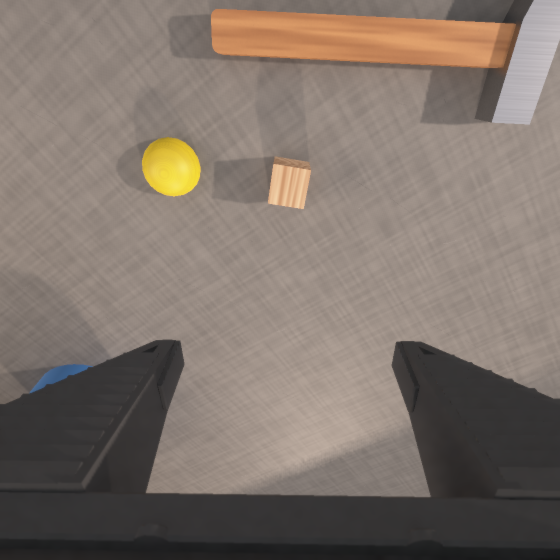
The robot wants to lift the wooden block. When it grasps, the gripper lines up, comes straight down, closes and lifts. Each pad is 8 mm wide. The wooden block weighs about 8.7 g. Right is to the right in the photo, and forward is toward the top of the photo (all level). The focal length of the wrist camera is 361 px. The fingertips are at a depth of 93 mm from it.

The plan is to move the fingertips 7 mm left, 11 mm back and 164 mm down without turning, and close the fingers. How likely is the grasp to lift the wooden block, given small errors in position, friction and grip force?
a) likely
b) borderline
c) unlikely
b

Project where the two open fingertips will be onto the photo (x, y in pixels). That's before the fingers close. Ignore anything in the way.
(236, 201) and (317, 201)
